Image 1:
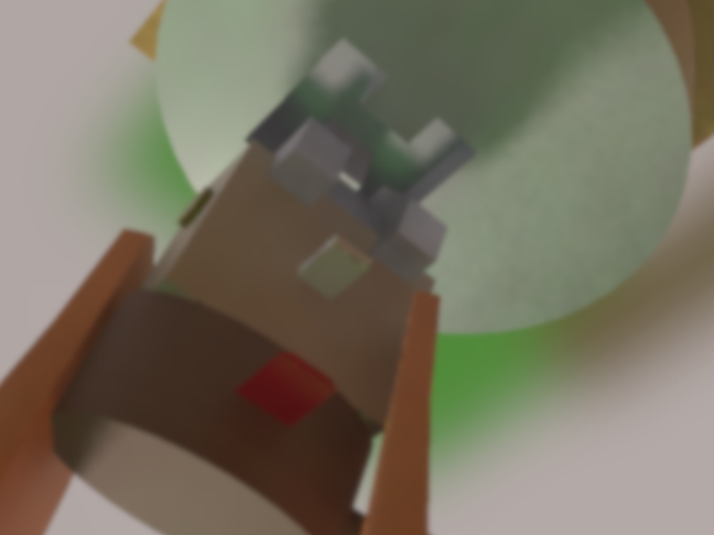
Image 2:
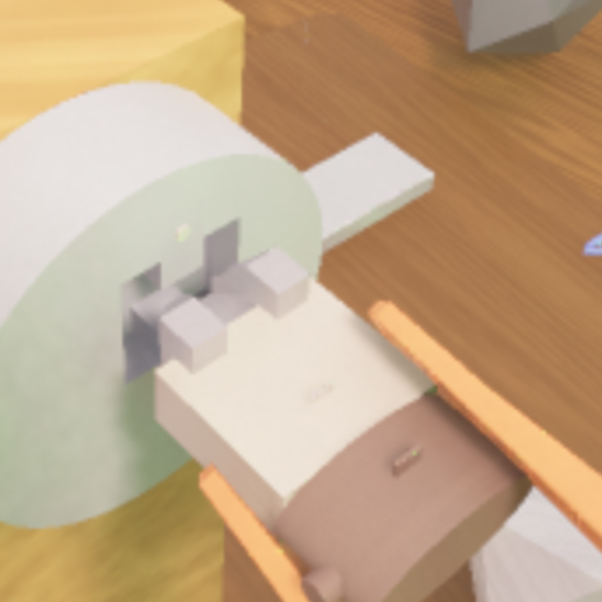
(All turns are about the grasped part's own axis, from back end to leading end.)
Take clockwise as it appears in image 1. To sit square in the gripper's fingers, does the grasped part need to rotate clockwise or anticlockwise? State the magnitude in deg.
29° anticlockwise
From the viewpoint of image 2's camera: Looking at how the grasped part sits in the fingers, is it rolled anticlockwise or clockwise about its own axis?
clockwise
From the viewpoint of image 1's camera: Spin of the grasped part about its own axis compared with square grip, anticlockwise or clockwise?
clockwise
